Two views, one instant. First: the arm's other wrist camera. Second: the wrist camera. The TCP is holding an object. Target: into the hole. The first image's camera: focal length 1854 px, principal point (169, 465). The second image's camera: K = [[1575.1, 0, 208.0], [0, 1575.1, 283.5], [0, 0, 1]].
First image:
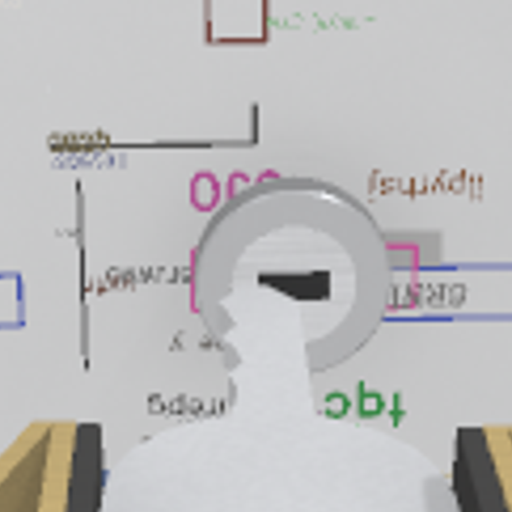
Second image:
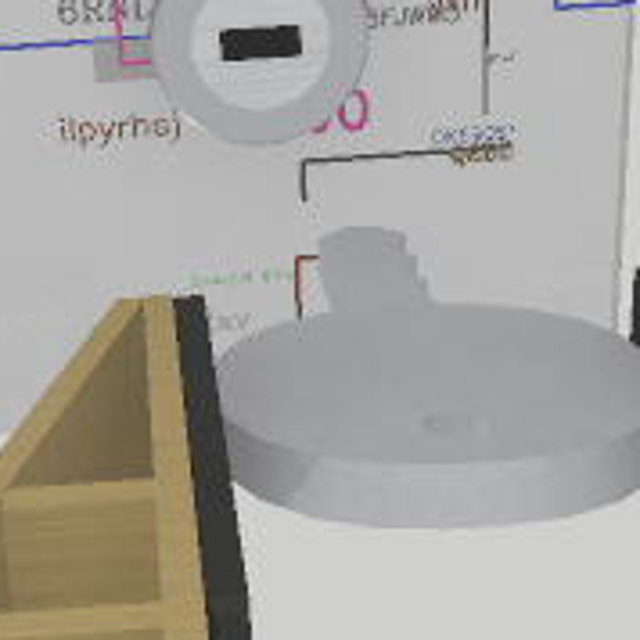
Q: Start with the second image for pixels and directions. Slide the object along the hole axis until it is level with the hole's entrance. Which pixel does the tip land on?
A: (322, 129)
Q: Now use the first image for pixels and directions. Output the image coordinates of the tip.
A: (254, 299)
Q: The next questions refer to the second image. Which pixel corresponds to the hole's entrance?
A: (260, 43)
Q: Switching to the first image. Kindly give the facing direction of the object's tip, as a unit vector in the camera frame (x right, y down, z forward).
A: [-0.01, -0.56, 0.83]
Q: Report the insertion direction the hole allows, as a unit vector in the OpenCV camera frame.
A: [-0.01, -0.44, 0.90]
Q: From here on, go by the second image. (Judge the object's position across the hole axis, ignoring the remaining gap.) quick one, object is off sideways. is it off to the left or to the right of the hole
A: to the right
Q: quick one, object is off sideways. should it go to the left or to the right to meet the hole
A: to the left
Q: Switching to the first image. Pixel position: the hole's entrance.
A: (293, 286)
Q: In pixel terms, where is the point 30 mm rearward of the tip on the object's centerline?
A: (274, 484)
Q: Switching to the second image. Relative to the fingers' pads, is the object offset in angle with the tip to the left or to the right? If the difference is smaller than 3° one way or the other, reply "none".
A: none
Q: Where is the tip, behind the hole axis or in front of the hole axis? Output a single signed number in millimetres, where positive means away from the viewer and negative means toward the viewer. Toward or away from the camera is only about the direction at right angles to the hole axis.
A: 10.2
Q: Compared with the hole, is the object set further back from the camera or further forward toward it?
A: Further back
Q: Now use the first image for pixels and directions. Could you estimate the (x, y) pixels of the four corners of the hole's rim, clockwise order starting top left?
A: (257, 272), (330, 271), (329, 299), (257, 300)
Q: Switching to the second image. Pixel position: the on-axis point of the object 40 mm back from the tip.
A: (444, 426)
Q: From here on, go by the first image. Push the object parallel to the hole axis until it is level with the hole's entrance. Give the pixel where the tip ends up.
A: (241, 204)
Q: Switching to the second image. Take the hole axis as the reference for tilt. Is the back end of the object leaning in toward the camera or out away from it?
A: toward
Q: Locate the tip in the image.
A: (358, 242)
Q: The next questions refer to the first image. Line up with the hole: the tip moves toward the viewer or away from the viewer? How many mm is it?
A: Away, 10.0 mm
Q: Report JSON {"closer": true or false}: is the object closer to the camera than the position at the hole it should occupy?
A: {"closer": true}
